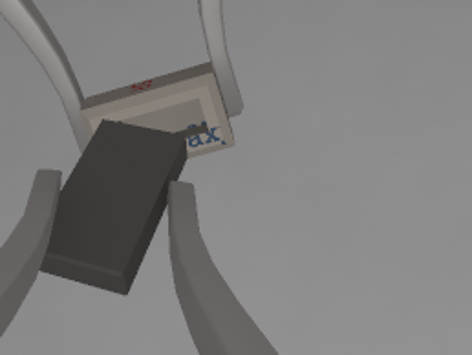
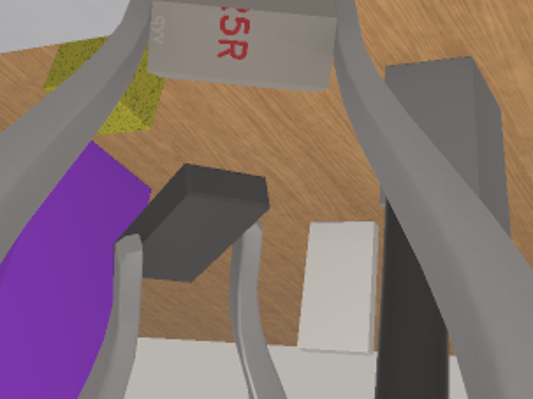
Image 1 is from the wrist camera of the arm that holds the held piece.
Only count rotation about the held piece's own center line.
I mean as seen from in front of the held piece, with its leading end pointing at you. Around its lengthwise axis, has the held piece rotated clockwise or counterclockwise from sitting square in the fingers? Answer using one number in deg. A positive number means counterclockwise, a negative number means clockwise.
-11

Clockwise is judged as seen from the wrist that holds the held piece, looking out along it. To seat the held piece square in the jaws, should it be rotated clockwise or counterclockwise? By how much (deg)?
Clockwise, 11 degrees

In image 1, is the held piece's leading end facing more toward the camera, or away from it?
Away

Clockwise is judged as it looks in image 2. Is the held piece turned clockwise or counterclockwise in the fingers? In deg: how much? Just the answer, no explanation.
Clockwise, 11 degrees

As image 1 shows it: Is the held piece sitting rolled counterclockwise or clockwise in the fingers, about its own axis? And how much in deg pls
Counterclockwise, 11 degrees
